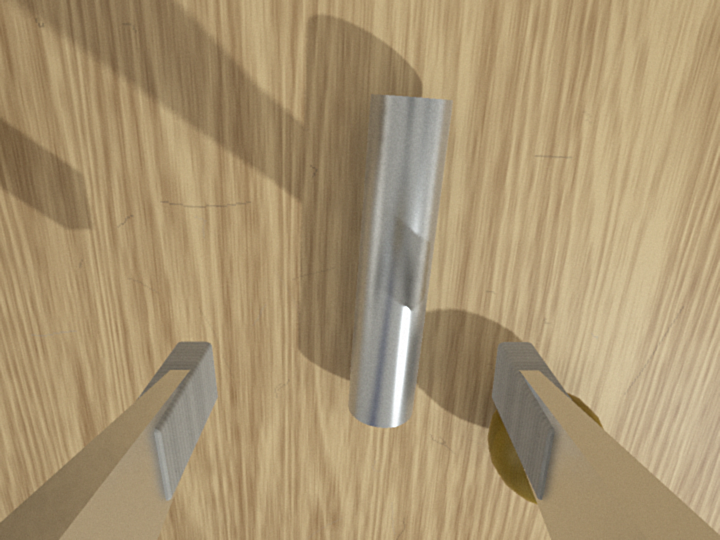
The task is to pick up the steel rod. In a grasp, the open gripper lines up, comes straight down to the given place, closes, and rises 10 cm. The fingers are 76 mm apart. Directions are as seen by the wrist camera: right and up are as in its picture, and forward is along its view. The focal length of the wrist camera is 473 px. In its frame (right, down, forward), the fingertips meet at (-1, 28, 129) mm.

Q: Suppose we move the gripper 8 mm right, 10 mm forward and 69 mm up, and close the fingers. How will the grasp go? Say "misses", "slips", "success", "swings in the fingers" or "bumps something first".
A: success
